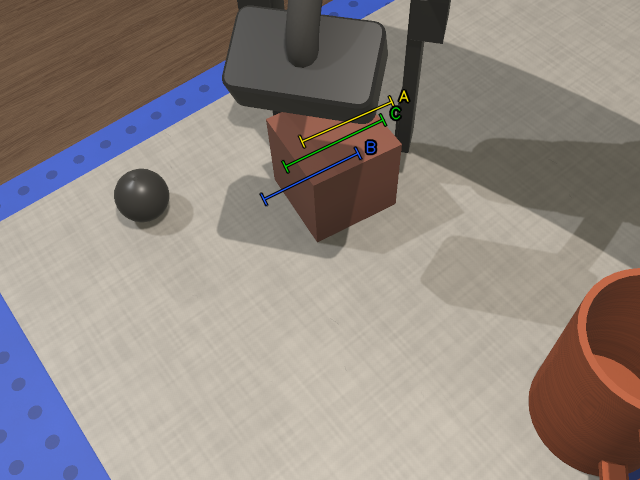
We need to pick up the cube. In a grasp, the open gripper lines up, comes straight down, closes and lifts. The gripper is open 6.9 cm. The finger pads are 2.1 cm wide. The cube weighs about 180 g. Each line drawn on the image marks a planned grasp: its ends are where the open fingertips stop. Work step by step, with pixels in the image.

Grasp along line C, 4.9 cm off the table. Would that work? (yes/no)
Open fingertips: (285, 166) and (382, 119)
Way in: clear.
The fingers overlap it by 1.0 cm from their tips.
Width at the pads: 5.8 cm
Once gripped, the pads press on it head-on.
Weight: about 180 g
Center of mass: (333, 163), 0.1 cm horizontally from the middle of where it's gripped
The pads can hold that.
Answer: yes
